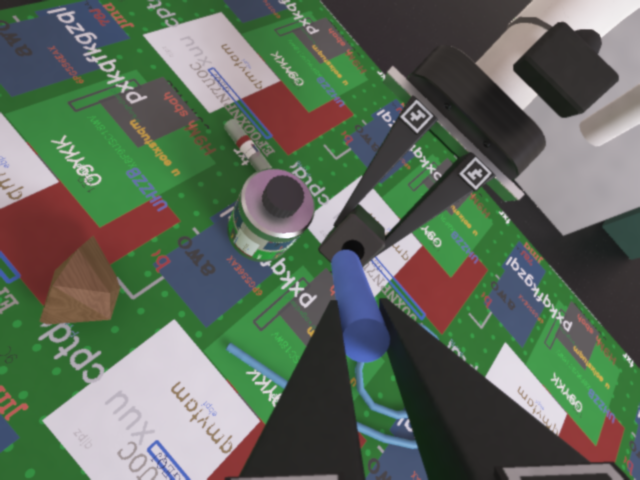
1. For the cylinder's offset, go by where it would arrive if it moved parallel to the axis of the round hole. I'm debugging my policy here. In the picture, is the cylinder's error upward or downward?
Upward

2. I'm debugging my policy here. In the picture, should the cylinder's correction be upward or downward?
Downward

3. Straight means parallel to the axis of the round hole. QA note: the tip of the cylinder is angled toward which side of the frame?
Left

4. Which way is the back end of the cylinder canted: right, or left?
It's canted right.
